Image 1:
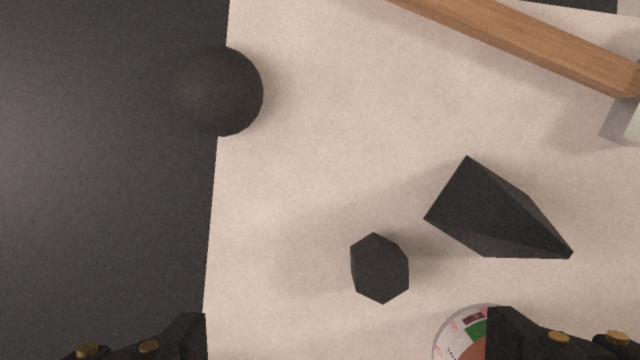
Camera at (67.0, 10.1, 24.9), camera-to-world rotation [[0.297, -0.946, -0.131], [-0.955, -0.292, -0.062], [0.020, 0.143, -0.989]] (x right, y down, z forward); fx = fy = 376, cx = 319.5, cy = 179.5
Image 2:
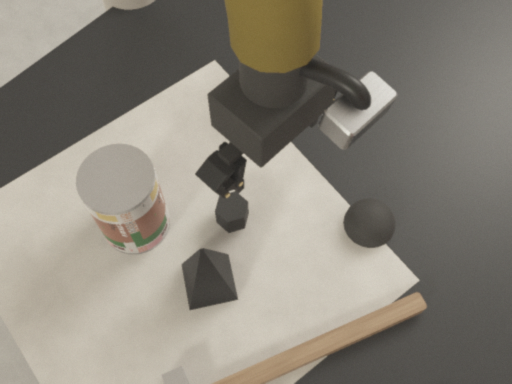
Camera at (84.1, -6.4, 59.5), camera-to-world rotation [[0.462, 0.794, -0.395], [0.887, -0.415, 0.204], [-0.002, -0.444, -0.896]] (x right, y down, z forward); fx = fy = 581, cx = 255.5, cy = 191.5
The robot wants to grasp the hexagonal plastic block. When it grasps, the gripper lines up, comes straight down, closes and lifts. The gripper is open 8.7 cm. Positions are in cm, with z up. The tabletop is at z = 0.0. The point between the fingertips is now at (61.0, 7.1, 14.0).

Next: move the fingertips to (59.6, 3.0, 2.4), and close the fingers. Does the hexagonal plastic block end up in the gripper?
Yes.

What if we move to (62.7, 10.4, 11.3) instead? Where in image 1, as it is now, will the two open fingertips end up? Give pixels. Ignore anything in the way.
(153, 236) and (387, 232)

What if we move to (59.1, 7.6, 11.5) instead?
(199, 345) and (425, 340)

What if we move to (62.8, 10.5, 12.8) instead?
(130, 246) and (392, 241)

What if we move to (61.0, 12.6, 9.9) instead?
(105, 250) and (317, 246)

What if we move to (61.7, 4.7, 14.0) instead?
(288, 344) and (563, 338)

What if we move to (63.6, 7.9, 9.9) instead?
(231, 224) and (443, 221)

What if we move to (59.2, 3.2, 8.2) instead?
(311, 328) and (493, 324)
